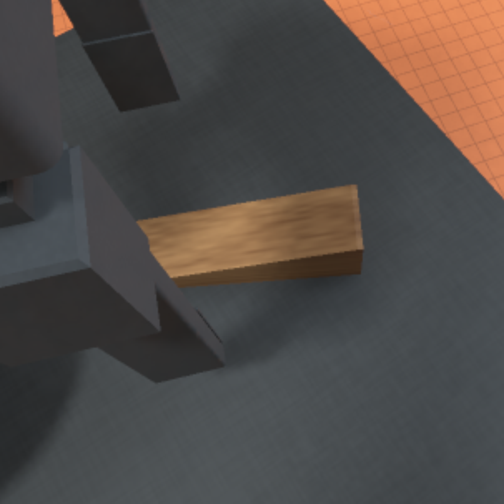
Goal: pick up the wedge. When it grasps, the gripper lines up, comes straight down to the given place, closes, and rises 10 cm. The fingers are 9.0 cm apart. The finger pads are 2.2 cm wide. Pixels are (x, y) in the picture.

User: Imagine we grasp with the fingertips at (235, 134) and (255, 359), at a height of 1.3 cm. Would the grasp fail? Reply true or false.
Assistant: false
